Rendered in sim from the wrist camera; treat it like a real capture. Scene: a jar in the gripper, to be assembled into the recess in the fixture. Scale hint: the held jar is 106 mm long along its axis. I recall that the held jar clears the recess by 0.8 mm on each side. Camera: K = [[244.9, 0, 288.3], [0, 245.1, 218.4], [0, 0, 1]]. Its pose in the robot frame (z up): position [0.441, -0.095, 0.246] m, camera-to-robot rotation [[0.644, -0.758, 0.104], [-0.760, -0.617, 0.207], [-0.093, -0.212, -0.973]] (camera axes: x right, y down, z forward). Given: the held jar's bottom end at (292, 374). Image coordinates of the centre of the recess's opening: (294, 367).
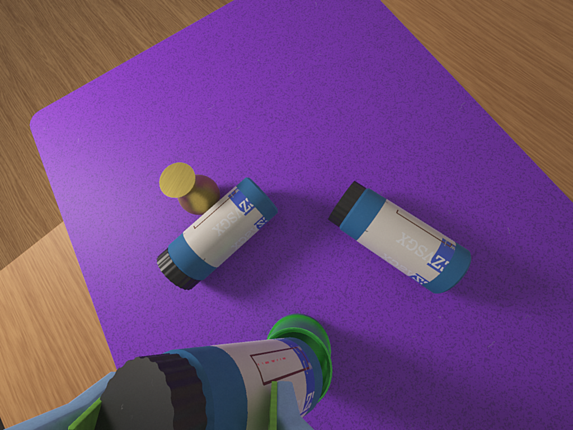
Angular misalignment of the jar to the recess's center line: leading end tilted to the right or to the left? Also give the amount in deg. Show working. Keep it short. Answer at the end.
Leading end at (292, 374)
50 mm back along its center line: (244, 392)
If it were straight, that would be at (283, 419)
The difference has a component of 45.3 px to the left
At about 2.12 px/mm, that's 45.3 / 2.12 = 21.4 mm
Its tail end leans asin(21.4 / 50) = 25° that way, so its leading end points to the right
So: right, 25°
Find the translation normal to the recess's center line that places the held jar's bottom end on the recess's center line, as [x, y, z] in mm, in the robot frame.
[0.7, -0.2, 0.0]
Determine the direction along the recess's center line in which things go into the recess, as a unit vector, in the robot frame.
[0.00, 0.00, -1.00]
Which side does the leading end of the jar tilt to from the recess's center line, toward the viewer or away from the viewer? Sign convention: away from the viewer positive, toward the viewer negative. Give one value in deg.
5
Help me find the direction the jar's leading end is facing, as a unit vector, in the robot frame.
[0.14, -0.41, -0.90]
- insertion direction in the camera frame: [0.09, 0.21, 0.97]
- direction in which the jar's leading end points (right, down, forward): [0.49, 0.34, 0.81]
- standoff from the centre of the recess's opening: 10.2 mm
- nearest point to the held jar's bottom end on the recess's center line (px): (293, 373)
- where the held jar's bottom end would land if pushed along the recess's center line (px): (293, 368)
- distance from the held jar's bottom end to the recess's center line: 0.7 mm
